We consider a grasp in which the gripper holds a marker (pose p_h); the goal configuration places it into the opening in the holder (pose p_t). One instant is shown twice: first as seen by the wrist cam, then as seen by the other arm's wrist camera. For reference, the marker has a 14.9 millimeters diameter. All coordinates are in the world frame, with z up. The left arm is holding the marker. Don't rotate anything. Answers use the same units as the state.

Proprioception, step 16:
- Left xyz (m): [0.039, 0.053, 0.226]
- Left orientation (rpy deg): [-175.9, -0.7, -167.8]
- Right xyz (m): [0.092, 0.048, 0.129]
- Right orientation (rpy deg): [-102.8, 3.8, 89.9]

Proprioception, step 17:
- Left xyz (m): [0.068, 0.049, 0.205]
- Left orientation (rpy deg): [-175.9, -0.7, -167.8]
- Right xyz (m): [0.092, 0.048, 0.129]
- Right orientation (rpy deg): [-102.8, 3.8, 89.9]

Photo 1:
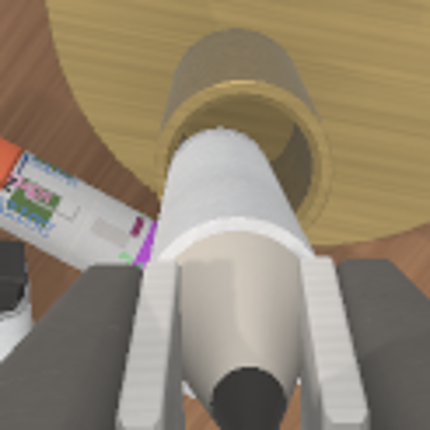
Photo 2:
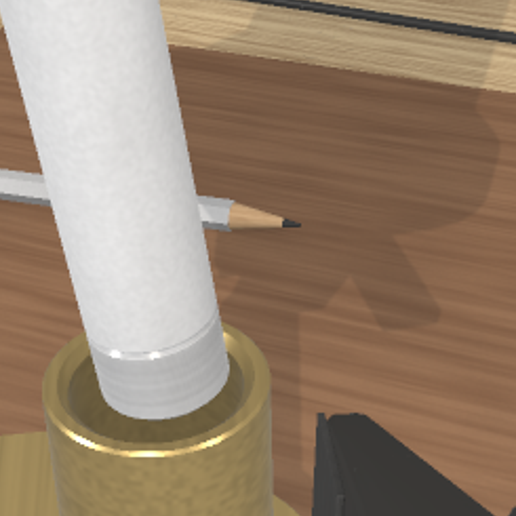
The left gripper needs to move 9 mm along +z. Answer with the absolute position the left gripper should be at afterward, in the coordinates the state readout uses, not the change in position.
[0.068, 0.049, 0.214]

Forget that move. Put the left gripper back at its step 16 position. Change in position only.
[-0.029, 0.004, 0.021]
